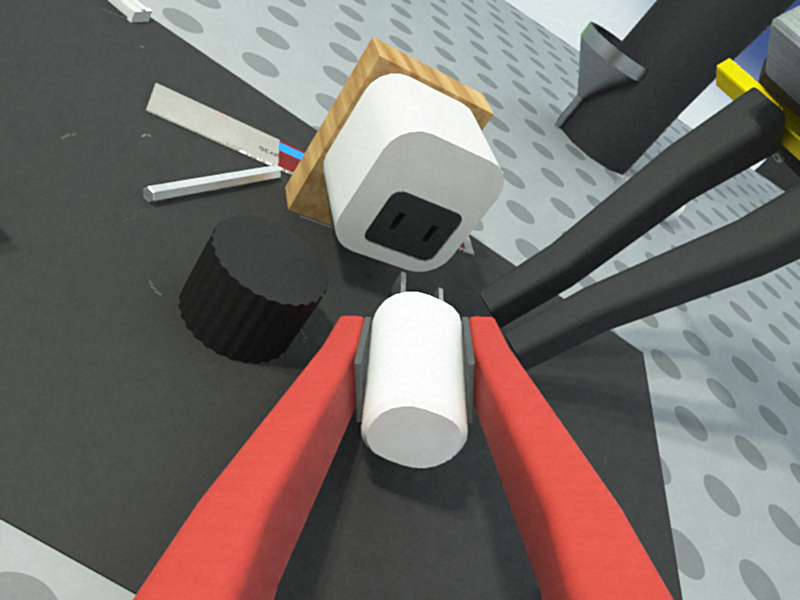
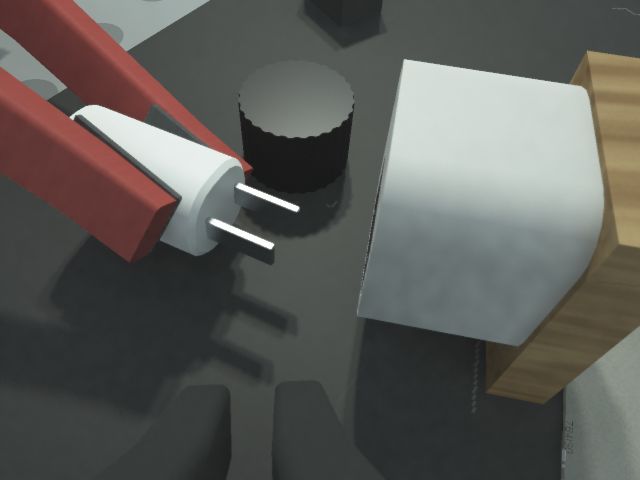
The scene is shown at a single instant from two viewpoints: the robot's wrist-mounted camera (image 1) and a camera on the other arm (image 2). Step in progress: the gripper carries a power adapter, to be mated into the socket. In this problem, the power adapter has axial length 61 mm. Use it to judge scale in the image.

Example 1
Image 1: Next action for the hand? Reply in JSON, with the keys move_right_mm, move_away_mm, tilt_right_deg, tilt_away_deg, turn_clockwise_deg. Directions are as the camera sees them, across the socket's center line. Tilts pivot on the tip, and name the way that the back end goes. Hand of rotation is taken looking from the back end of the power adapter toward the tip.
{"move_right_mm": 4.3, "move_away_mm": -6.6, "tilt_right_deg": 10, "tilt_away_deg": 10, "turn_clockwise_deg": 5}

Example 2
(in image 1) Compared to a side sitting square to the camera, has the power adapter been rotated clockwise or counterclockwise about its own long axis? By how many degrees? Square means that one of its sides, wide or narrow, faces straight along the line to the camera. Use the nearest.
clockwise, 27°

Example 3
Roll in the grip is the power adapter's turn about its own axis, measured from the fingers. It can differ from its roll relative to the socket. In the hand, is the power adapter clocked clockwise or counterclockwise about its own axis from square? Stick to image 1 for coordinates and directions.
clockwise

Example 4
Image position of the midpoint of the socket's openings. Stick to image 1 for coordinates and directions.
(413, 228)

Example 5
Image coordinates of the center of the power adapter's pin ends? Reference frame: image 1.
(417, 286)

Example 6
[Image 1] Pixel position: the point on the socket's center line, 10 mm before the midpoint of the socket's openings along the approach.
(420, 248)

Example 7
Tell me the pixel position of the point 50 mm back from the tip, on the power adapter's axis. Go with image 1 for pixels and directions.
(414, 405)

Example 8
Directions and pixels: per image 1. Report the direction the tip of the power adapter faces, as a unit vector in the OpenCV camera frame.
[0.03, -0.60, 0.80]

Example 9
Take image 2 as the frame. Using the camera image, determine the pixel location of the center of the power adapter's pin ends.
(286, 236)

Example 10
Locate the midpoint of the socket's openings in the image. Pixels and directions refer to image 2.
(372, 225)

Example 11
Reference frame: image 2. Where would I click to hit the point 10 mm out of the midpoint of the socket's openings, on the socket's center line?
(328, 217)

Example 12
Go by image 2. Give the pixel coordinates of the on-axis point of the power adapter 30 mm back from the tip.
(178, 191)

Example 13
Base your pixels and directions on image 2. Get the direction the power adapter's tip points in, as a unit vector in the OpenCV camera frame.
[0.90, 0.37, -0.22]

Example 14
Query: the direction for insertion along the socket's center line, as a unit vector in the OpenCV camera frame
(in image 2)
[0.98, 0.18, -0.07]

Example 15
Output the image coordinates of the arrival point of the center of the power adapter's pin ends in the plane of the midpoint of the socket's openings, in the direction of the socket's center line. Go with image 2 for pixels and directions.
(367, 251)

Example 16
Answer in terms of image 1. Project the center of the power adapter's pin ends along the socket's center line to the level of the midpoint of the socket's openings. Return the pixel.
(405, 246)
